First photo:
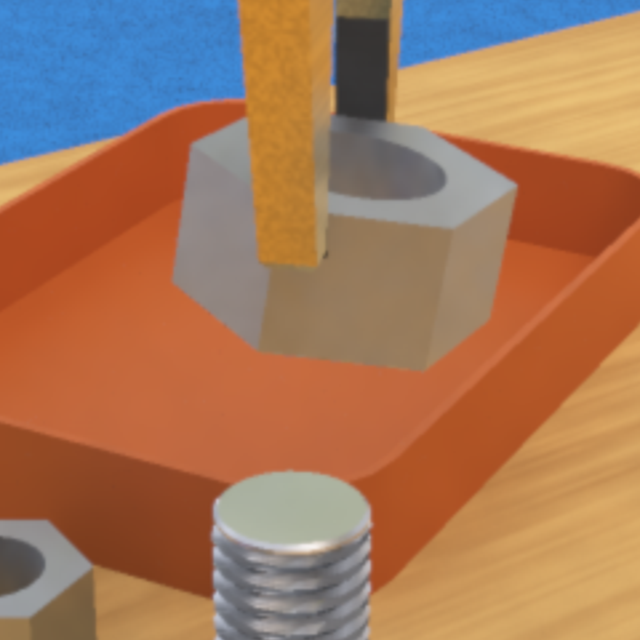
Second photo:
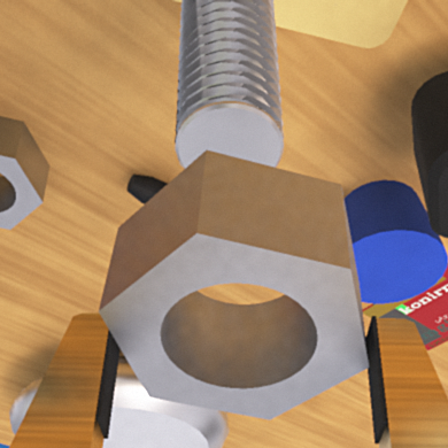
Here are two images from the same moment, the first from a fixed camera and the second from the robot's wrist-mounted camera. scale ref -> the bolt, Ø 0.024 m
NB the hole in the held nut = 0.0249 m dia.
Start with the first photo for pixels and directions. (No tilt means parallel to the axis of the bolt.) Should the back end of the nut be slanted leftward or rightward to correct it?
It should be slanted leftward.
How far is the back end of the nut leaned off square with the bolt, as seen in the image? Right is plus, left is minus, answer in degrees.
8.8°
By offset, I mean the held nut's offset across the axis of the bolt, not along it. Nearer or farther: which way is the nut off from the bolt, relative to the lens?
Nearer
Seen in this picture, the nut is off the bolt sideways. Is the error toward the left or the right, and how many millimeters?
Toward the right, 5.5 mm
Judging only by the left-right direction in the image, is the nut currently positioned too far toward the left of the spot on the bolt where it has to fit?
No
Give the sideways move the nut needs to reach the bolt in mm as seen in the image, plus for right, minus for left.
-5.5 mm
